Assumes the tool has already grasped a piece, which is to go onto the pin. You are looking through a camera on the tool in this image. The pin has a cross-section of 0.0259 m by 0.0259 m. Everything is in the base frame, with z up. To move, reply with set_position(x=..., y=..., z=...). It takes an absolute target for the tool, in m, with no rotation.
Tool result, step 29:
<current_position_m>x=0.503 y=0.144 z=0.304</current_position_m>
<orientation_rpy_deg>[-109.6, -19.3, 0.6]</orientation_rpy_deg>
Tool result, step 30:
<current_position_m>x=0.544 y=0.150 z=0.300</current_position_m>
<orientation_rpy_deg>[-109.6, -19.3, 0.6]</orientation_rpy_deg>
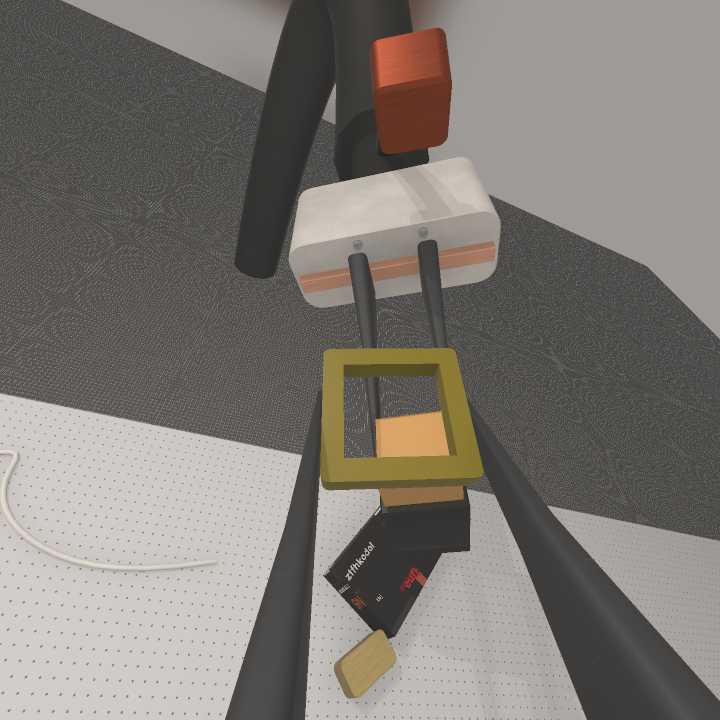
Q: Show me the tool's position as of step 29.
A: x=0.503 y=0.144 z=0.304
